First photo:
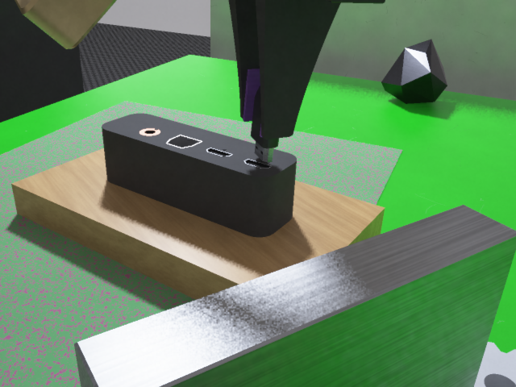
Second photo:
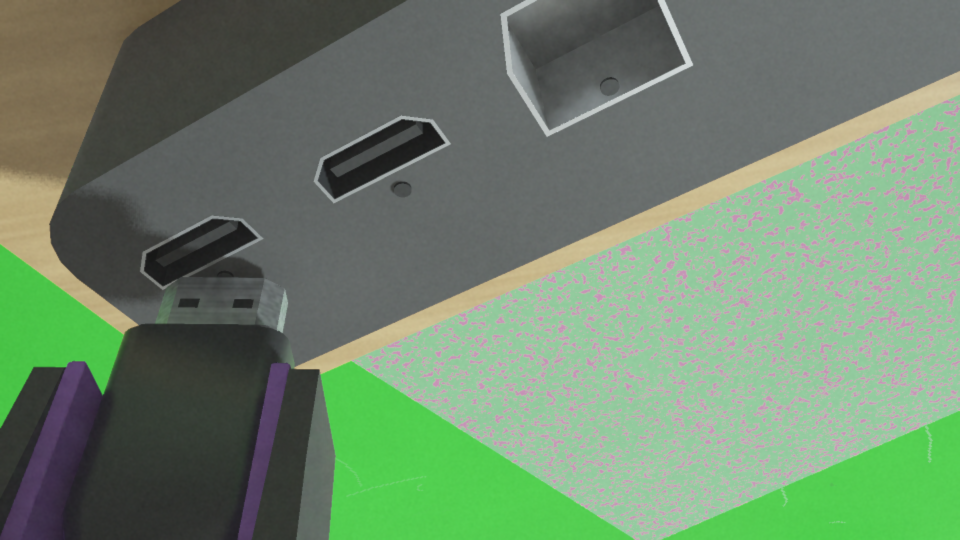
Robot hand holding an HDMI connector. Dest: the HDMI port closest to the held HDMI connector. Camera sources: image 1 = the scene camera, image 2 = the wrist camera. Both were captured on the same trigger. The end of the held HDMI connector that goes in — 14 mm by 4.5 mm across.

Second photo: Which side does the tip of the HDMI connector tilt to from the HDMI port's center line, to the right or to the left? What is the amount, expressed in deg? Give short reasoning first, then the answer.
Tip at (226, 288)
30 mm back along its center line: (168, 520)
If it were straight, that would be at (187, 513)
The difference has a component of 17.3 px to the left
At about 10.88 px/mm, that's 17.3 / 10.88 = 1.6 mm
Its rear end leans asin(1.6 / 30) = 3° that way, so its tip points to the right
Final answer: right, 3°
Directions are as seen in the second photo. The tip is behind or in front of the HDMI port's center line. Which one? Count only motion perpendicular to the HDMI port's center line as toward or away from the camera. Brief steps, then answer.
The second photo: tip at (226, 288), HDMI port at (194, 249)
The first photo: tip at (262, 156), HDMI port at (256, 164)
Let g be the gap along the axis, d the offset away from the second photo's camera, and s the offset to the right in the second photo
s ≈ 4.4 mm
In the second photo it looks 3.8 mm out along the axis: 0.7 g + 0.71 d - 0.02 s = 3.8
In the first photo it looks 2.6 mm across the axis (right is positive): 0.99 d - 0.15 s = 2.6
Solving: g = 2.2 mm, d = 3.3 mm
Final answer: behind
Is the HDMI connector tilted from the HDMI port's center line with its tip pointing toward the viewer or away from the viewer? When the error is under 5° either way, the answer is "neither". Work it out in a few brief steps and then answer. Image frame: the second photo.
If it were straight, the HDMI connector would be seen about 47° from end-on
It's seen about 50° from end-on
Its rear end leans 50 - 47 = 3° away from the viewer, so its tip points toward the viewer
Final answer: neither
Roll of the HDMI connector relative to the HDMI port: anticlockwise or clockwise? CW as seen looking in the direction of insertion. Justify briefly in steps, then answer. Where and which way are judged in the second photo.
Across its tip, its midline runs from (167, 288) to (285, 289)
Matched to the HDMI port, that would run from (182, 307) to (273, 269)
So it's rolled about 30° clockwise
Final answer: clockwise
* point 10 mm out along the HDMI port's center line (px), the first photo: (257, 146)
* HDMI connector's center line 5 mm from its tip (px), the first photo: (263, 148)
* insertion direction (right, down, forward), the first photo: [-0.03, 0.89, 0.45]
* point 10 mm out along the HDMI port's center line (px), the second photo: (180, 312)
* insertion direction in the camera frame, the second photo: [-0.08, -0.71, 0.70]
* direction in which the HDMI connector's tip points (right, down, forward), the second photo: [-0.01, -0.74, 0.68]
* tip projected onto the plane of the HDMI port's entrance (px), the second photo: (229, 275)
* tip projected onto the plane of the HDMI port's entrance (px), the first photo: (262, 160)
